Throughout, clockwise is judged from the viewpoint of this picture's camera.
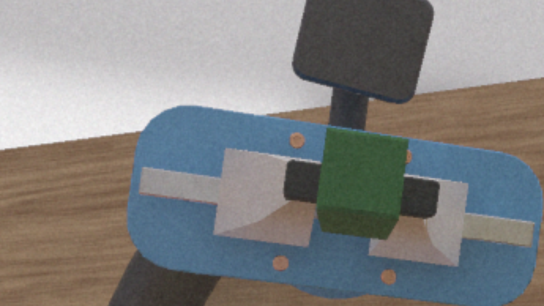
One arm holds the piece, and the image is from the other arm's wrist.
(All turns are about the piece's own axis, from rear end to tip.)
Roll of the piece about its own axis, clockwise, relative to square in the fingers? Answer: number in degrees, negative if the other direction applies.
0

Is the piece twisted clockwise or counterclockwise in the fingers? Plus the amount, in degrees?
0 degrees
